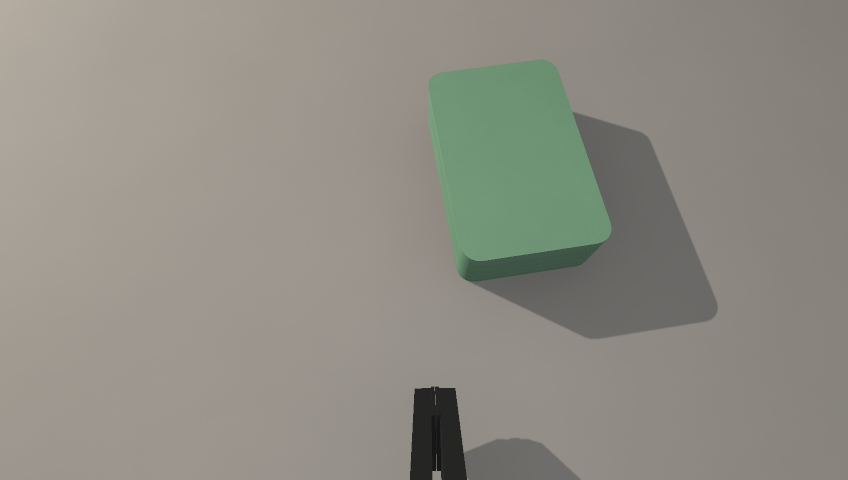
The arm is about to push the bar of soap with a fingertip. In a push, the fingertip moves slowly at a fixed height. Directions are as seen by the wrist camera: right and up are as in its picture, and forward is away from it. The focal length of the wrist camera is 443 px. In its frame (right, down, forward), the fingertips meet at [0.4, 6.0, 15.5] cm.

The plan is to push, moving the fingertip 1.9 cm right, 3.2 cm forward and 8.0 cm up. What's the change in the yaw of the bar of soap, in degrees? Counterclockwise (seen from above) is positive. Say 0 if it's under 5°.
-8
